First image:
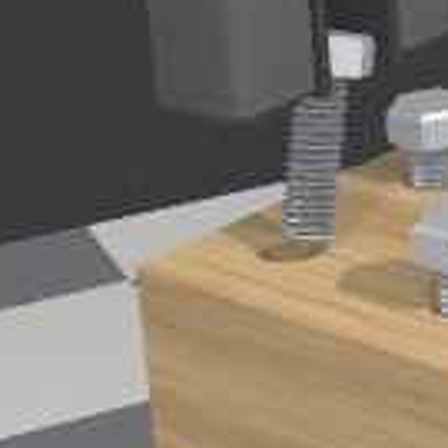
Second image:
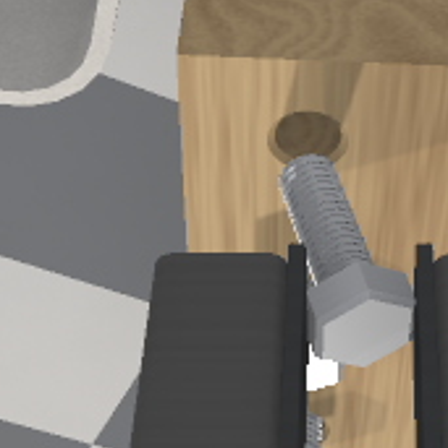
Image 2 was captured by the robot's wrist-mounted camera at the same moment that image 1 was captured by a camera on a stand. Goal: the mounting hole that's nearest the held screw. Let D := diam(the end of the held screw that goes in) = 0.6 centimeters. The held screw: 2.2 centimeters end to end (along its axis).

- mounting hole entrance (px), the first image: (290, 247)
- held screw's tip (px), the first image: (306, 235)
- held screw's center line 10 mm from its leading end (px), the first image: (316, 142)
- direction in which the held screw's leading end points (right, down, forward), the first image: [-0.10, 0.99, 0.04]
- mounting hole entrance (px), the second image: (307, 141)
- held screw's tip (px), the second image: (306, 174)
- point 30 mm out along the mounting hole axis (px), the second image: (298, 381)
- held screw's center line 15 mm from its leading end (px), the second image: (346, 281)
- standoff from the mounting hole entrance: 2.0 mm
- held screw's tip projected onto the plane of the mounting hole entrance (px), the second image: (306, 161)
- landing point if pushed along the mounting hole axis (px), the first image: (308, 253)
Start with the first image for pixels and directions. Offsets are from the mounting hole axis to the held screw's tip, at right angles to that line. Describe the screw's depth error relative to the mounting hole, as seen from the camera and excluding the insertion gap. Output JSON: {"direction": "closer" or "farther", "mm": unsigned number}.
{"direction": "closer", "mm": 2.1}
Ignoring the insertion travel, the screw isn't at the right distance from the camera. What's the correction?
Move it farther from the camera.
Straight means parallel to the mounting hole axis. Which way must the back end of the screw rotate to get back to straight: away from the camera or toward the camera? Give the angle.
Toward the camera, 12°
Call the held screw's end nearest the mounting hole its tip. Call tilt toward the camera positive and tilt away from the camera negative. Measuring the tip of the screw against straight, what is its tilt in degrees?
+12°
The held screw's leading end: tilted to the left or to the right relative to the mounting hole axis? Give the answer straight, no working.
left
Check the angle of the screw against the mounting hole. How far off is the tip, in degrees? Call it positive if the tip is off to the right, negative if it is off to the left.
-11°
